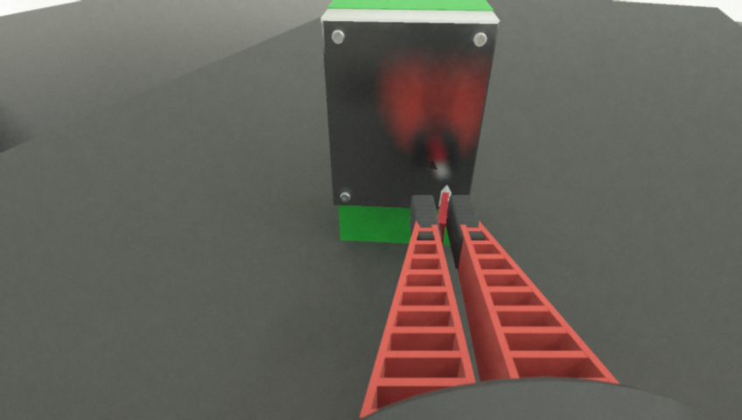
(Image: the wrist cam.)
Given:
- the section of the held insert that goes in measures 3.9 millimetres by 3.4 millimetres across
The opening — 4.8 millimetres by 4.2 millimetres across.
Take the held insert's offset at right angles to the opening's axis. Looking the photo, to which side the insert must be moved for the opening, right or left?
Left
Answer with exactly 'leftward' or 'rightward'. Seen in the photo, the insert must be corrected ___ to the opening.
leftward
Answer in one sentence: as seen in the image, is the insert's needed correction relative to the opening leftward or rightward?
Its needed correction is leftward.
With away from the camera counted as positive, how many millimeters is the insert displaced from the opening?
8.3 mm
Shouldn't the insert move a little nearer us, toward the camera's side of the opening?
Yes
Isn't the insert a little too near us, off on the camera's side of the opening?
No
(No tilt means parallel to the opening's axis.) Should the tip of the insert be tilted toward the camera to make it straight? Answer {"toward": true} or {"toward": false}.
{"toward": true}
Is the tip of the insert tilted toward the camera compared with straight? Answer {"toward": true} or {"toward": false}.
{"toward": false}
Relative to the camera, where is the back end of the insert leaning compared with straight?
Toward the camera
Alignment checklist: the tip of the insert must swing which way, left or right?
left
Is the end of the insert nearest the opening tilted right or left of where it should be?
right
